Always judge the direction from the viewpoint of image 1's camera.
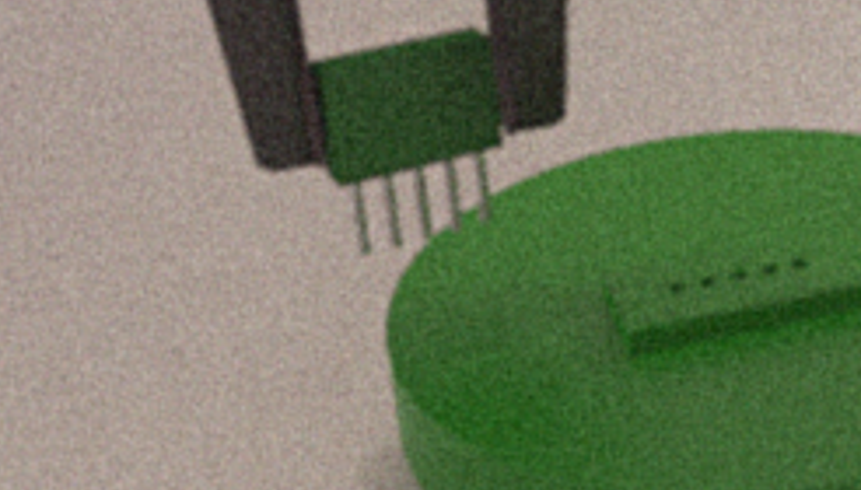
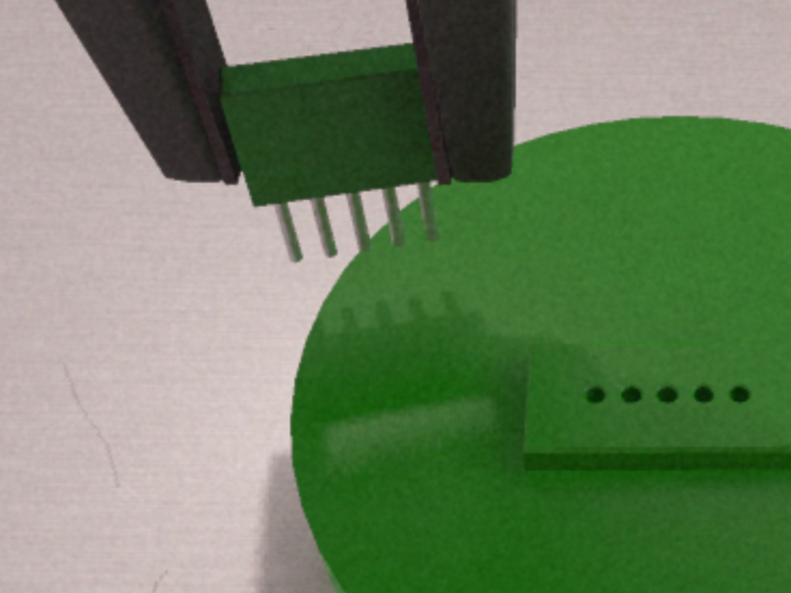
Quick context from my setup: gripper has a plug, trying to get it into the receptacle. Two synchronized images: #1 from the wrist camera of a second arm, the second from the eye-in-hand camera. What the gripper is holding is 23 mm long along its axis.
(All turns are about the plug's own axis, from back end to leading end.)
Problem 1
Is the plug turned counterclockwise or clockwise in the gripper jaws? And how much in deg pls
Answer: 13 degrees counterclockwise
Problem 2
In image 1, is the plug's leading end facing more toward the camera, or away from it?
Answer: Away
